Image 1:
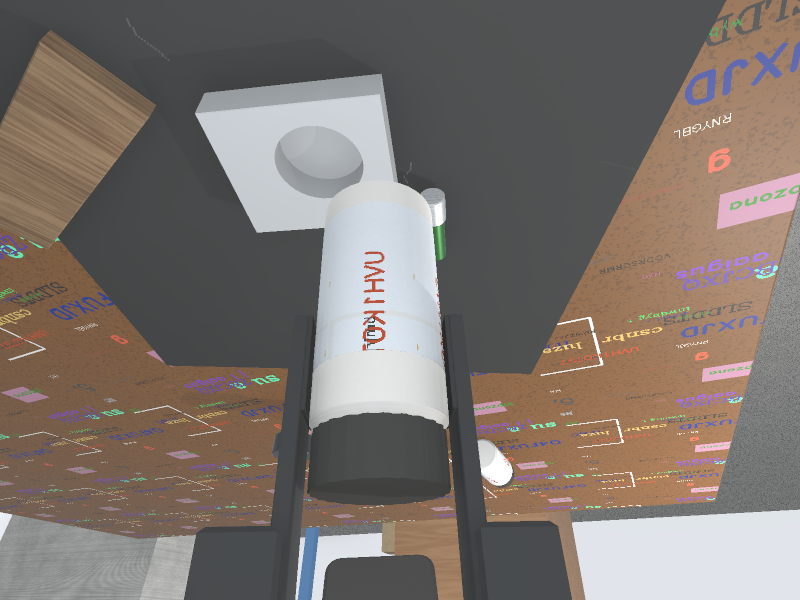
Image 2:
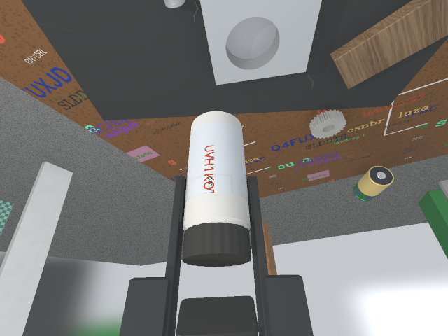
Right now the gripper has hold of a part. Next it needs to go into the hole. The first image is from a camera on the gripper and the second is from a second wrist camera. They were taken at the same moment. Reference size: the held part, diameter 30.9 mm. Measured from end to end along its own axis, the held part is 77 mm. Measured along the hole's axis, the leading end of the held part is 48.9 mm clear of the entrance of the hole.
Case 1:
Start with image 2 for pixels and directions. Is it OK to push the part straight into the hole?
No. Swing the part's back end 2 degrees right and 3 degrees away from the camera, pivoting on its leading end. Shift the part 29.2 mm right and 16.7 mm towards the camera. Then slide it straight in.
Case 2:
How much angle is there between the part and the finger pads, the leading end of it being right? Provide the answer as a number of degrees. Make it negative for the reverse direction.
0
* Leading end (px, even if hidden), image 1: (378, 214)
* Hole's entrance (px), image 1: (319, 164)
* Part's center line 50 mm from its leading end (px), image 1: (379, 371)
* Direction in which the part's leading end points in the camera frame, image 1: [-0.02, -0.84, 0.54]
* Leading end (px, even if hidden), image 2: (216, 127)
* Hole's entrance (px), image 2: (252, 46)
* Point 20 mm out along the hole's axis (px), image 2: (256, 65)
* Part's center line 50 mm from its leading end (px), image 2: (216, 202)
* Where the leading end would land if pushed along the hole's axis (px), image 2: (213, 75)
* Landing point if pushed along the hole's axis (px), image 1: (385, 118)
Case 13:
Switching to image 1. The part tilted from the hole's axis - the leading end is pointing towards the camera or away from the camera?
Towards
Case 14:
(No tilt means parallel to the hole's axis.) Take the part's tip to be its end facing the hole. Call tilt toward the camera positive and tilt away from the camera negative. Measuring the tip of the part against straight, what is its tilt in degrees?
+2°
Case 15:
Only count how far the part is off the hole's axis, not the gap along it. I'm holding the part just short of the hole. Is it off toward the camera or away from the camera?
It's off toward the camera.
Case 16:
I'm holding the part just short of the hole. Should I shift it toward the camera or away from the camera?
I should shift it away from the camera.
